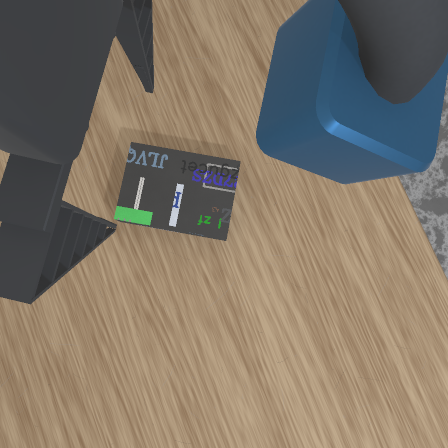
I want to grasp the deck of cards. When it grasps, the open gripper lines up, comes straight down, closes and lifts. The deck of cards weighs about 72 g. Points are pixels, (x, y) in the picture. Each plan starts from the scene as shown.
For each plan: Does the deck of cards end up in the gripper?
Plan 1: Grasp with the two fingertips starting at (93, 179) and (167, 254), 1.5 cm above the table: No.
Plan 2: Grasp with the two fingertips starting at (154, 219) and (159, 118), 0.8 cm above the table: No.
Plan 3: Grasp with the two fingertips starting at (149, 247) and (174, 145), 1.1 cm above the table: Yes.
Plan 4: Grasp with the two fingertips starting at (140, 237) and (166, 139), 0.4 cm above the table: Yes.
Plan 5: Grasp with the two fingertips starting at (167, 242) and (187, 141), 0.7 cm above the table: Yes.
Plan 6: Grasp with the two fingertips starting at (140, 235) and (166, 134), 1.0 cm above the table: Yes.
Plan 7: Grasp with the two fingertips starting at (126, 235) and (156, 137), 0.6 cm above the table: Yes.
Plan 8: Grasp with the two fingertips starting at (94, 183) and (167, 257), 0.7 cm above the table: No.
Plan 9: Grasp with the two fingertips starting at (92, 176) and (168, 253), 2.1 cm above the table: No.
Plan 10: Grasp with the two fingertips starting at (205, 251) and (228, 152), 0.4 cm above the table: Yes.
